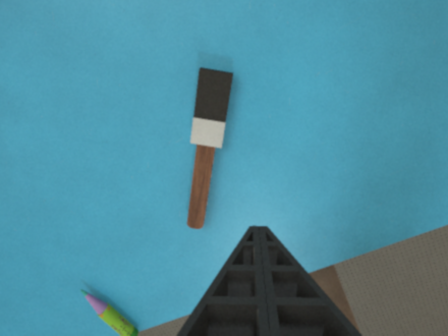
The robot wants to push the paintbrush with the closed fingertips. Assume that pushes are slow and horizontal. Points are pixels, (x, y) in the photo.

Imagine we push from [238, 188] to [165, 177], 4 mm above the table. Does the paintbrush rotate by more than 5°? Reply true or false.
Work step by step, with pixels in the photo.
In the photo, it goes mostly left.
The center of mass is at [206, 147].
The push's line passes below the center of mass.
Pushing left, below the center of mass, turns it clockwise.
Answer: true
